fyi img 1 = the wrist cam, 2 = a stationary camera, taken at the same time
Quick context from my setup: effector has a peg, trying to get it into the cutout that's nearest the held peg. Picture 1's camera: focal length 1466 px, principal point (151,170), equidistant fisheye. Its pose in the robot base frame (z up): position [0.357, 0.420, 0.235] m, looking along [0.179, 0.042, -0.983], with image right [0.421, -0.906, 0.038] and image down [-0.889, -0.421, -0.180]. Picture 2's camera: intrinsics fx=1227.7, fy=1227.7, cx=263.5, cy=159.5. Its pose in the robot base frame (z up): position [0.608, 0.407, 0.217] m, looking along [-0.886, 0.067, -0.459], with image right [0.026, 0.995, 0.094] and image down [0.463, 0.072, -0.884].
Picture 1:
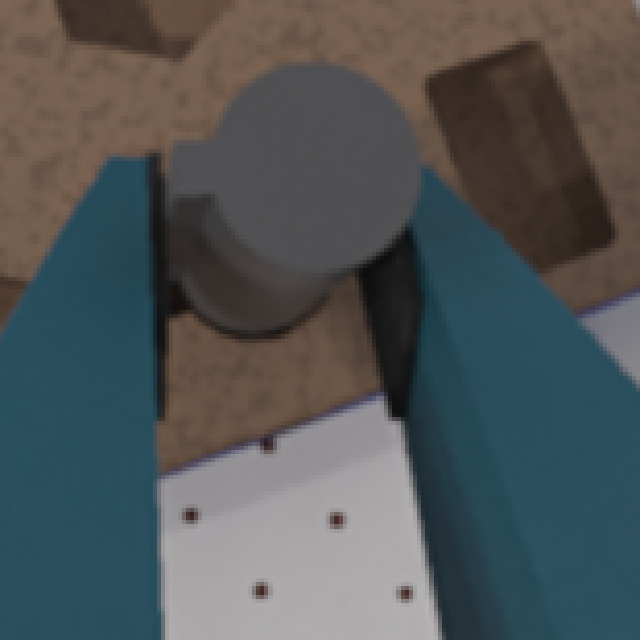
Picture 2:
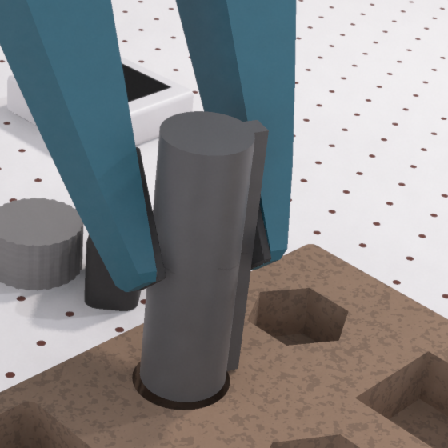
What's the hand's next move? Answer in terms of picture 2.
Twist the peg 18° counterclockwise, as seen from its upper end. Then slide it straight in.
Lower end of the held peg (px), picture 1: (251,260)
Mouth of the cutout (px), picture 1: (254,257)
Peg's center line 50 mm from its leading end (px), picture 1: (300,188)
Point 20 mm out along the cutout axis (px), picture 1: (272,237)
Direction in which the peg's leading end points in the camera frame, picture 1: [-0.03, 0.20, 0.98]
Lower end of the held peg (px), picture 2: (182,374)
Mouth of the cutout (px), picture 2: (181,378)
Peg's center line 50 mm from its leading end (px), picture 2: (202,180)
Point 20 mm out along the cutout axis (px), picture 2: (187,304)
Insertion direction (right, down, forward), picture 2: [-0.09, 0.88, 0.46]
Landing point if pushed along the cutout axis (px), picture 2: (182,377)
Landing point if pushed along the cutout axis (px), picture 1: (251,260)
